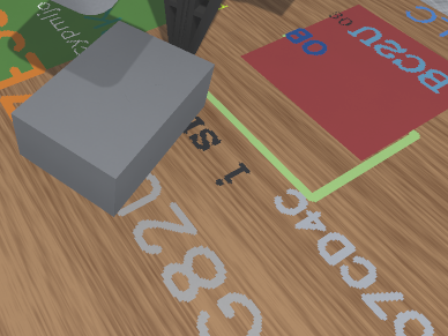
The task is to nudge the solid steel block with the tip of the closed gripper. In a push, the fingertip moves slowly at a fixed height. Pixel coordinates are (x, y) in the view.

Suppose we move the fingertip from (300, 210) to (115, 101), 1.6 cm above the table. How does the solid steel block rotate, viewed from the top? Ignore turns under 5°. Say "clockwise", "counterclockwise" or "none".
none

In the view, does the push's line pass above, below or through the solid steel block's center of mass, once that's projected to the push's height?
Through it

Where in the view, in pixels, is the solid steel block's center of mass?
(116, 109)

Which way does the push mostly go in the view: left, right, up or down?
left
